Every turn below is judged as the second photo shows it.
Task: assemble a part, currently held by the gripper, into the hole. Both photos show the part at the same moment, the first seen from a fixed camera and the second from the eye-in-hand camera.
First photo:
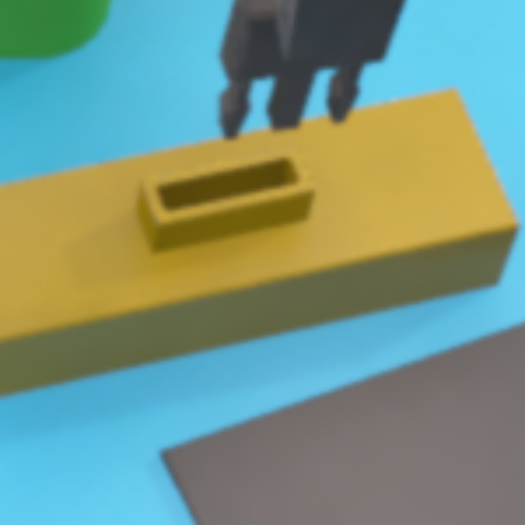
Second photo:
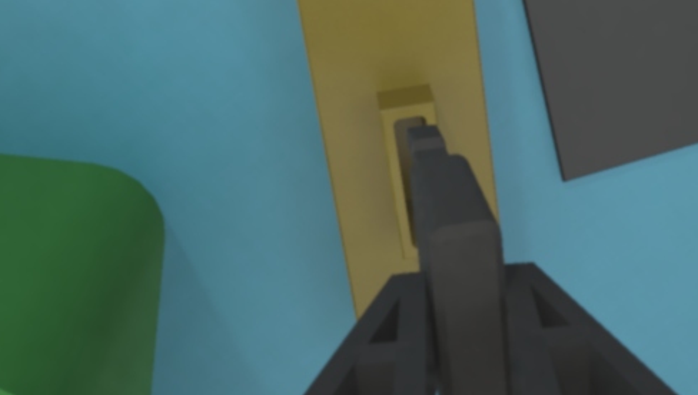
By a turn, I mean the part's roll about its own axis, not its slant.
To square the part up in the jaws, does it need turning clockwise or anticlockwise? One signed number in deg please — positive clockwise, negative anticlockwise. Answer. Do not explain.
0
